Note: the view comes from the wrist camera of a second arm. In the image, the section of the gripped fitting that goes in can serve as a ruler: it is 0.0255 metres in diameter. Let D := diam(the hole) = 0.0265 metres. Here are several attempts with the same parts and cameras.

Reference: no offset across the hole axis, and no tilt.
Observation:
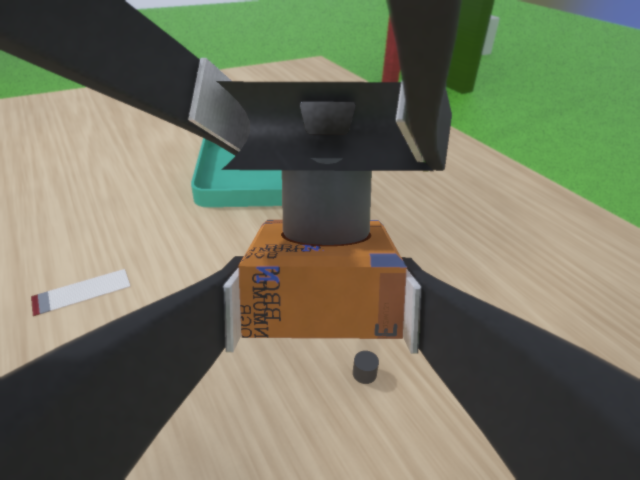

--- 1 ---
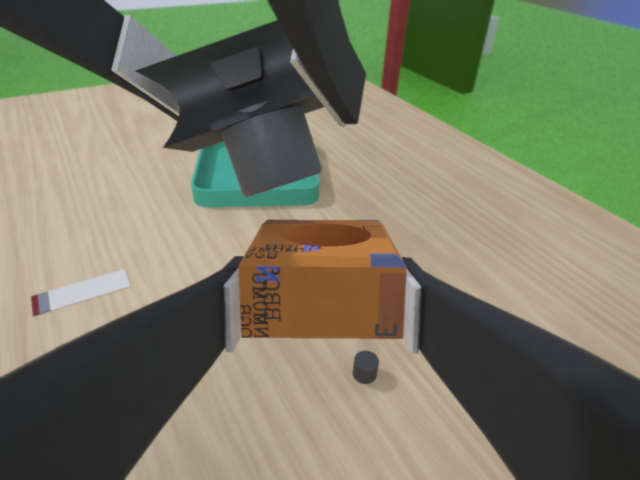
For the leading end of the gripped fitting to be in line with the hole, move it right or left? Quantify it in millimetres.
12.7 mm right
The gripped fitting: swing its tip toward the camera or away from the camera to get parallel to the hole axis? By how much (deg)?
7.8 degrees away
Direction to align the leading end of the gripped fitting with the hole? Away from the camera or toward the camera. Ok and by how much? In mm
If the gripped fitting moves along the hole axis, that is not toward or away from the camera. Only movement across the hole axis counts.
9.9 mm toward
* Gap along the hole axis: 13.0 mm

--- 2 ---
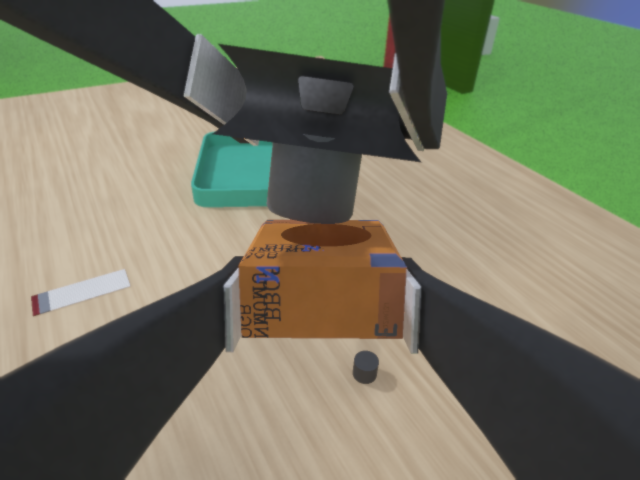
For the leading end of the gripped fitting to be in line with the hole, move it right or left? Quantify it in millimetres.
5.0 mm right
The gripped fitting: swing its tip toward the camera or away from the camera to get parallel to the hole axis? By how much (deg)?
1.5 degrees toward
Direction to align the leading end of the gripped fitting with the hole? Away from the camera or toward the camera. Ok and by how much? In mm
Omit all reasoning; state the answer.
2.3 mm toward
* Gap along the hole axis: 6.0 mm

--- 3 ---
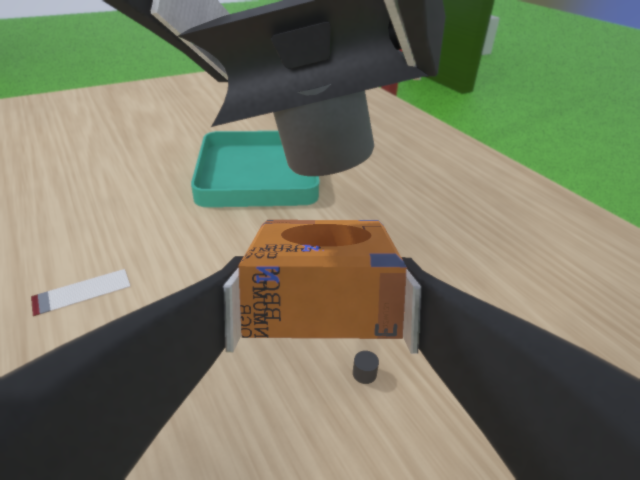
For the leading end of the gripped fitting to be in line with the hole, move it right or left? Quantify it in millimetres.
1.3 mm left
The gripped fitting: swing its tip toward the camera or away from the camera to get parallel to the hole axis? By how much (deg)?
17.1 degrees toward
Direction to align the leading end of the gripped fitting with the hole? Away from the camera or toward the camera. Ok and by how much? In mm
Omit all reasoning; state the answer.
4.0 mm toward
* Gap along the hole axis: 21.9 mm

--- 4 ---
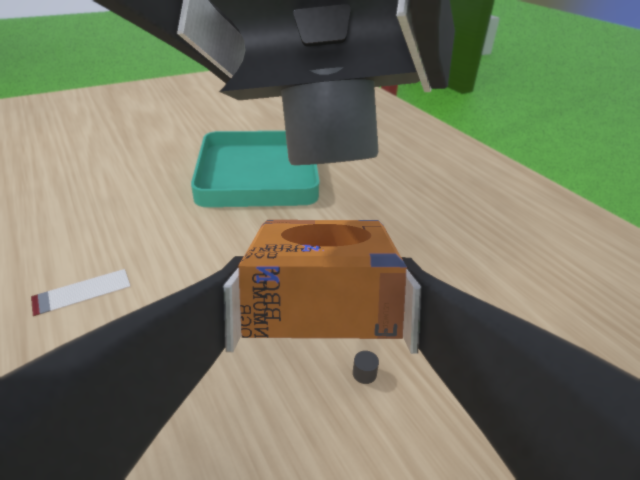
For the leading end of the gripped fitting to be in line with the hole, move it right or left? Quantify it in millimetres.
2.0 mm left
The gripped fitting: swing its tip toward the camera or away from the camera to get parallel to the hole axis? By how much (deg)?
2.6 degrees away
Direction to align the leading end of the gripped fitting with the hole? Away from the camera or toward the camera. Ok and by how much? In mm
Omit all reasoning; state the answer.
0.8 mm toward
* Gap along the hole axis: 21.3 mm

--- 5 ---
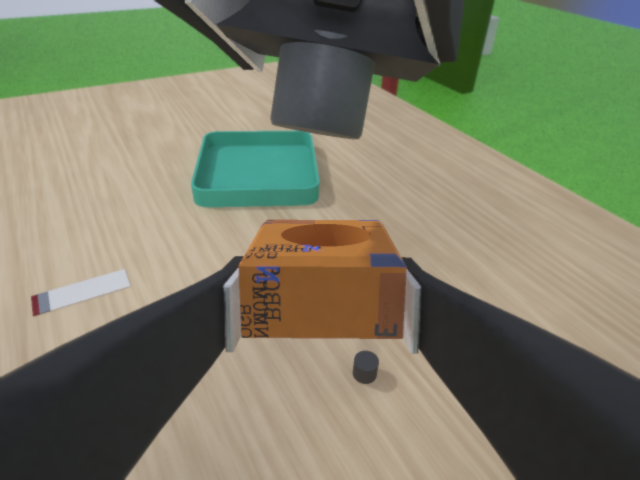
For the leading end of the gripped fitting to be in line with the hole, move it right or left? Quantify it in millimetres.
3.2 mm right
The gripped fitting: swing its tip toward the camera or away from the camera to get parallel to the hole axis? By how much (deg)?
4.6 degrees away
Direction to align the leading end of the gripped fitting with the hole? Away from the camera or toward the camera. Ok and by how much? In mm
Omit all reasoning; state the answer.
0.7 mm away
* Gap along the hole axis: 29.2 mm

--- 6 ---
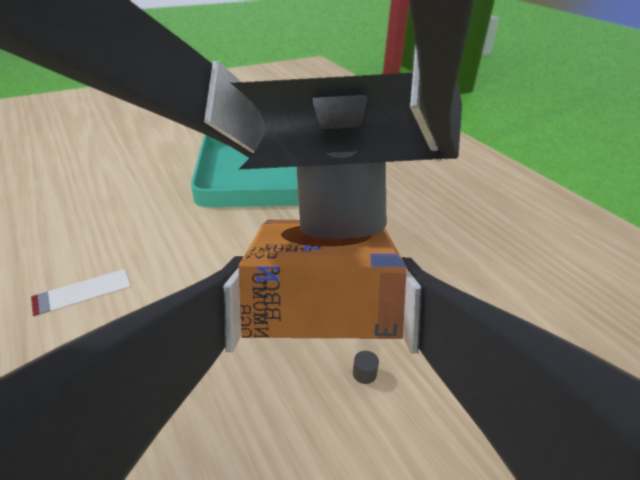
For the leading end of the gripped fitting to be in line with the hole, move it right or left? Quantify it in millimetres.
5.1 mm left
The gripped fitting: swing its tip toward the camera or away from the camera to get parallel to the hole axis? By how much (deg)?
1.4 degrees away
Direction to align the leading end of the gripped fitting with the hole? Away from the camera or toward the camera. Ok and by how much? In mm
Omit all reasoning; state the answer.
1.5 mm toward
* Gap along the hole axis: 1.2 mm
